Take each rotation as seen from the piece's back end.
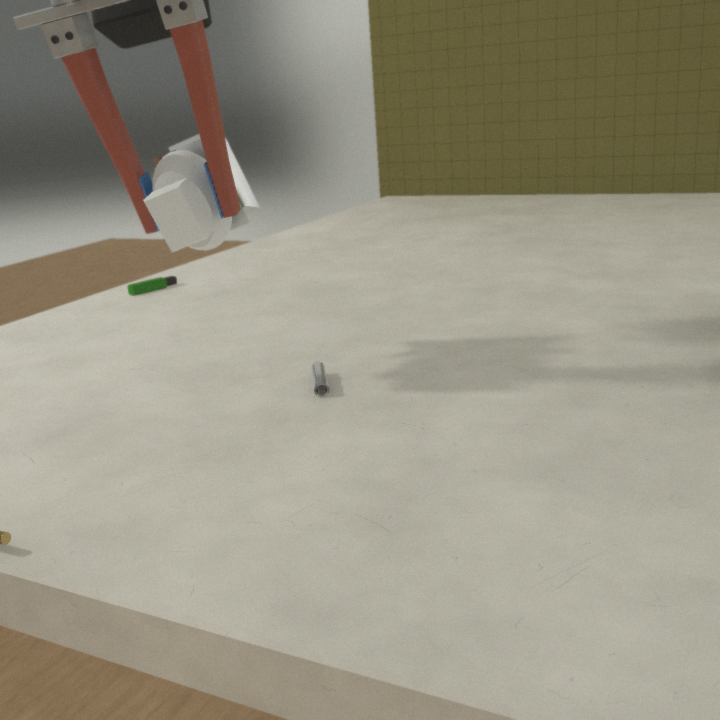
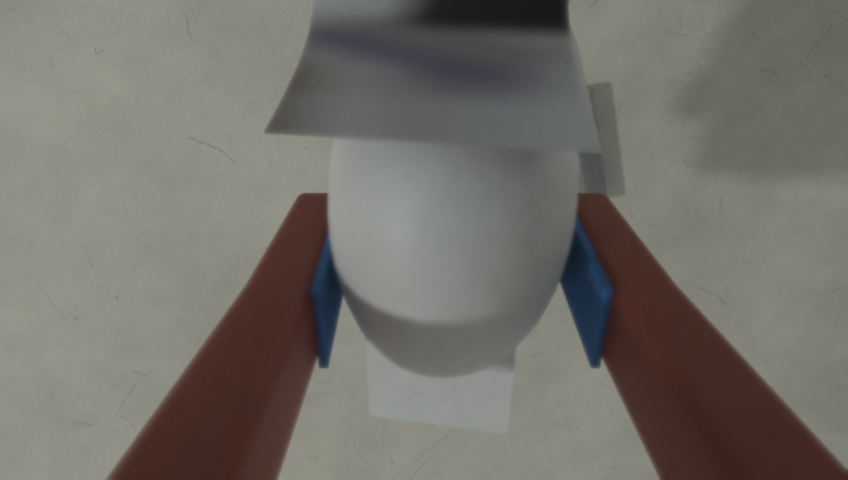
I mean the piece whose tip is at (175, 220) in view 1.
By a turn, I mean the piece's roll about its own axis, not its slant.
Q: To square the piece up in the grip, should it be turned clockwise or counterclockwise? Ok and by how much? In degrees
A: Counterclockwise, 10°
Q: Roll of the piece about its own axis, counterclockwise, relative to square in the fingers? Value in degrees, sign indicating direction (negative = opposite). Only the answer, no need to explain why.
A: -10
